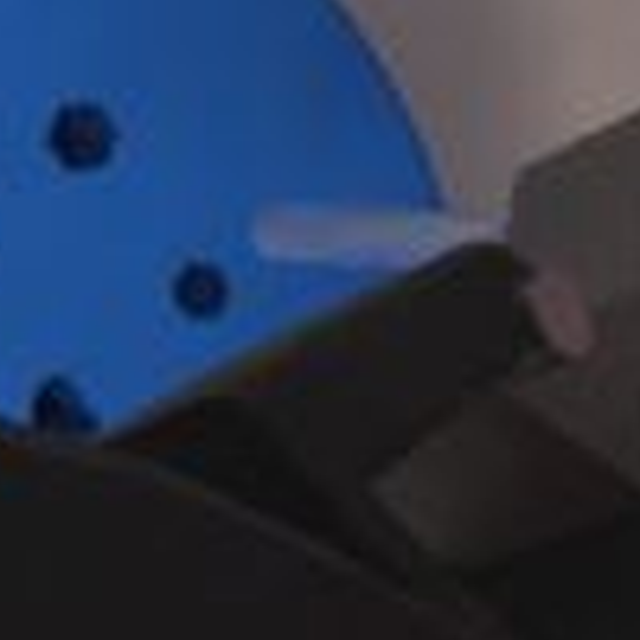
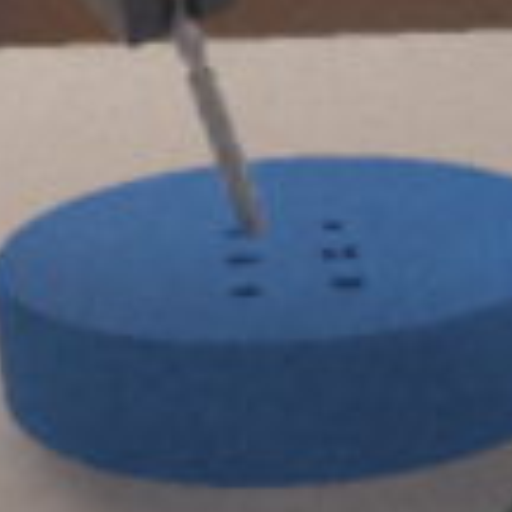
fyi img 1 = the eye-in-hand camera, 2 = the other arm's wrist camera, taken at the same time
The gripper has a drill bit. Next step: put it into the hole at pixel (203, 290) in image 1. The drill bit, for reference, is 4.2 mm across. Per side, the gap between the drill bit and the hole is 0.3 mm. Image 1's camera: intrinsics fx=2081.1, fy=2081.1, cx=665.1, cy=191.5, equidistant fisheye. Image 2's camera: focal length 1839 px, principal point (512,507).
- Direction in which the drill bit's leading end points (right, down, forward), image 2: [0.20, 0.73, 0.65]
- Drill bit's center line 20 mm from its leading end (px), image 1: (439,240)
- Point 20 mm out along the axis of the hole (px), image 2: (234,167)
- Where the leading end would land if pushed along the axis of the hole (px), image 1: (229,232)
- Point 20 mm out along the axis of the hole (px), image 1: (279,297)

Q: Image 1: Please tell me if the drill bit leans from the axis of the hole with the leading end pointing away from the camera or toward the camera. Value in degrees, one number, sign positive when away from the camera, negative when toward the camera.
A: -18
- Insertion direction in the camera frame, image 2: [0.02, 0.90, 0.44]
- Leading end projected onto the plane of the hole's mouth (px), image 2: (261,300)
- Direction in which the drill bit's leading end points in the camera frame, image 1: [-0.74, -0.02, 0.68]
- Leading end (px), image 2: (255,232)
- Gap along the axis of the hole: 11.1 mm

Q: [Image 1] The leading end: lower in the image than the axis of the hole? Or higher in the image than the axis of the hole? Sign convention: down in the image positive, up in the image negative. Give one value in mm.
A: -4.9
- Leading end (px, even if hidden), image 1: (271,231)
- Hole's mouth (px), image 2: (245,291)
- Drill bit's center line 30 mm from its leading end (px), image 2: (193,56)

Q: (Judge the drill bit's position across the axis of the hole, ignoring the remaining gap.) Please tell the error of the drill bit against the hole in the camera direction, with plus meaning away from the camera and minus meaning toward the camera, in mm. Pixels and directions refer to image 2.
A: -4.8 mm

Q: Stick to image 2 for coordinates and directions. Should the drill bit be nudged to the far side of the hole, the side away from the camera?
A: Yes
